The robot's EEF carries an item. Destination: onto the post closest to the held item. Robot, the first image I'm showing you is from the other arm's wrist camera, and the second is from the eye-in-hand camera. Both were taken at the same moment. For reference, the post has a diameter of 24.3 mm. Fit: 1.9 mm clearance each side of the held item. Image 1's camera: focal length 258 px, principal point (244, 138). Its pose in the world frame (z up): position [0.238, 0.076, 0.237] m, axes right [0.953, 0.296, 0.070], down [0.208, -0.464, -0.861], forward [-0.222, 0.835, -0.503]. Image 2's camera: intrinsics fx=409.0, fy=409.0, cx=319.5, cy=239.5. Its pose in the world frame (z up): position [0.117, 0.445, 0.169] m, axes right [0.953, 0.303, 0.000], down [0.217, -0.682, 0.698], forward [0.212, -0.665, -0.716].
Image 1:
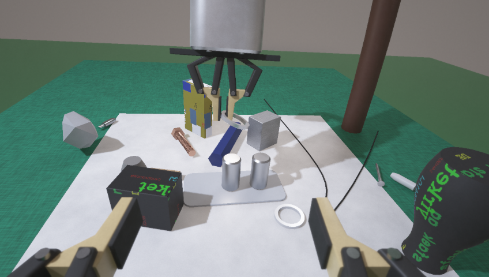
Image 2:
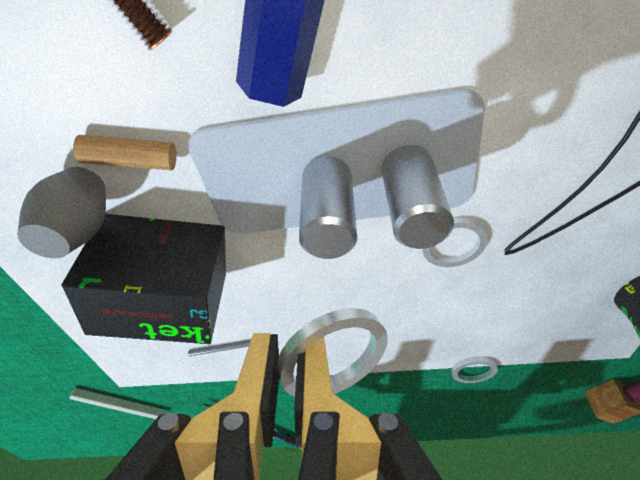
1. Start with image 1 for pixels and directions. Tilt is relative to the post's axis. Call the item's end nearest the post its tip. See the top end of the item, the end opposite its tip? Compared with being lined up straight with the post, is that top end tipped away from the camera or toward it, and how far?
Away from the camera, 7 degrees.
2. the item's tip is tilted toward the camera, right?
yes
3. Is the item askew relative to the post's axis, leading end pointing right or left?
left
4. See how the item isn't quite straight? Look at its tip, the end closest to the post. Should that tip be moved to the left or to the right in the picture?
Right
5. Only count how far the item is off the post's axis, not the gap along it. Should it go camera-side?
Yes.
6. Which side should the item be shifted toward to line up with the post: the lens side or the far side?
the lens side
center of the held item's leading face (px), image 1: (234, 121)
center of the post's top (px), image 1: (231, 157)
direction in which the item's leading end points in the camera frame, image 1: [-0.44, 0.83, 0.35]
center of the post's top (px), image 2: (328, 242)
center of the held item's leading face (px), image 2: (330, 350)
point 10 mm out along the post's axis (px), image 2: (328, 260)
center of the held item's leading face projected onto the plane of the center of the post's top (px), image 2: (328, 238)
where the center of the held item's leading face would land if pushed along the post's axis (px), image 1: (232, 157)
